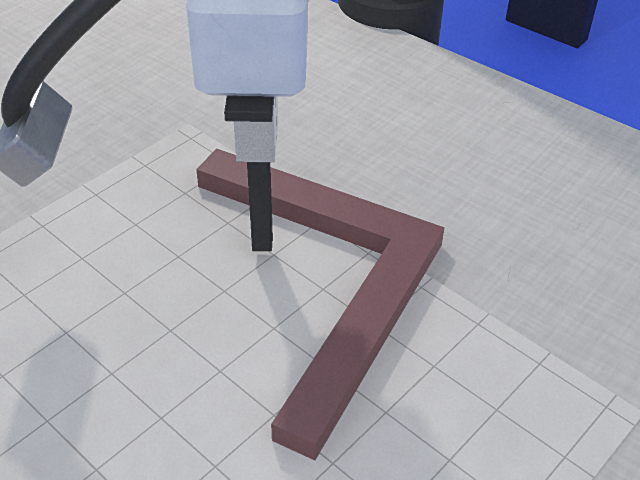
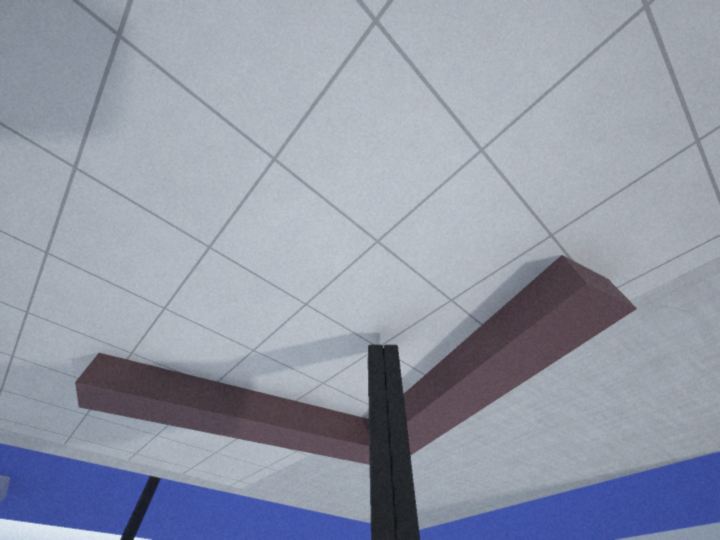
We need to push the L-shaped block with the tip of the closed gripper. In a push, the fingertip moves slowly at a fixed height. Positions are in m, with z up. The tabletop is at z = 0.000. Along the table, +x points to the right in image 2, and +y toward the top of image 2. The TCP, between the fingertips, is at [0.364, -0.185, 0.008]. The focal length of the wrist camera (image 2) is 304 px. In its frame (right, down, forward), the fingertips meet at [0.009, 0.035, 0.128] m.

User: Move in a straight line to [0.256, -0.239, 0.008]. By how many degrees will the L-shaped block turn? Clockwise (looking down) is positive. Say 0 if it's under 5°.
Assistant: -15

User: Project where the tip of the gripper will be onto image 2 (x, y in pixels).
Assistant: [174, 414]

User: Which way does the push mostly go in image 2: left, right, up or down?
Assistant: left

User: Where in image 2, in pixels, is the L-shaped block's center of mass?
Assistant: [348, 403]
